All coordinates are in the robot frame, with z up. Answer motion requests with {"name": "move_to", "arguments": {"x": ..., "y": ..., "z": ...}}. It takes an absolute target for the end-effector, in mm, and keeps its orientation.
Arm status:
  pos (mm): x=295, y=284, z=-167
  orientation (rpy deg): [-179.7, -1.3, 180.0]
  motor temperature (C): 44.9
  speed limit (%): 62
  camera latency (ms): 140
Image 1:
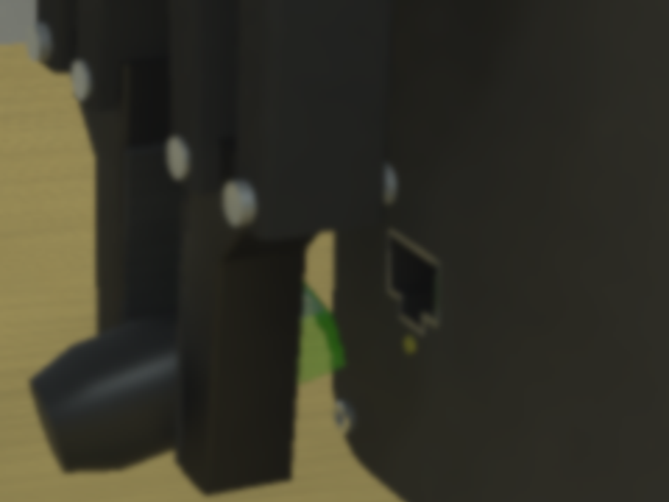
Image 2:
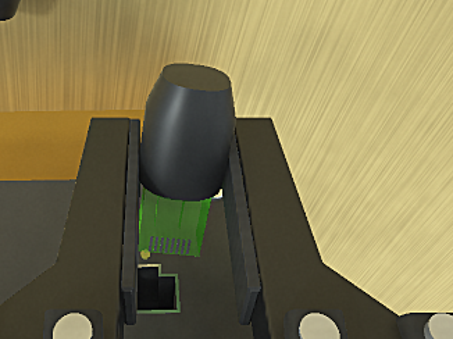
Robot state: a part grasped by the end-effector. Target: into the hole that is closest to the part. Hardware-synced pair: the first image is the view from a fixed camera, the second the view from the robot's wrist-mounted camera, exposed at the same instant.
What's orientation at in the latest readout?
[-179.7, -1.3, 180.0]
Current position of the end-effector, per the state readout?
x=295, y=284, z=-167
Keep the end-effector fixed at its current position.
{"name": "move_to", "arguments": {"x": 295, "y": 284, "z": -167}}
